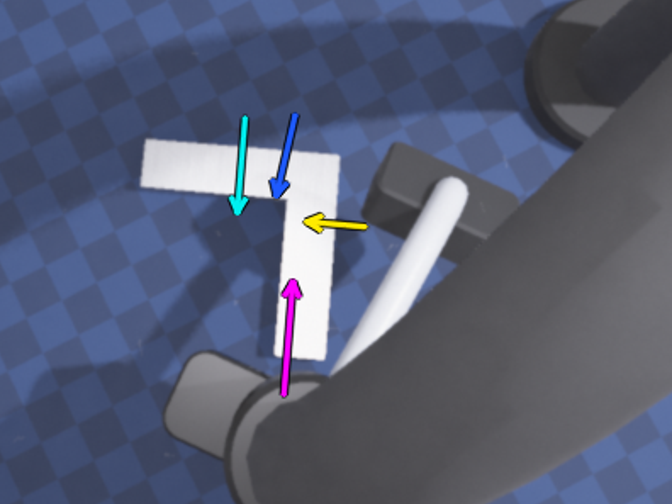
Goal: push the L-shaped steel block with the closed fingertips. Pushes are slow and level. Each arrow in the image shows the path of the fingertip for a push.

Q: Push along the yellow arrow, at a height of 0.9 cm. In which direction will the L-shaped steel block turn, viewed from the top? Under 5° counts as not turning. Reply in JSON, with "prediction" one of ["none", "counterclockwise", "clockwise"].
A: {"prediction": "none"}

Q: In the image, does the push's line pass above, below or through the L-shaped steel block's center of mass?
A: Through it

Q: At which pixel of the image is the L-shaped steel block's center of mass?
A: (269, 219)

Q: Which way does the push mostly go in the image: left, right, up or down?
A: left
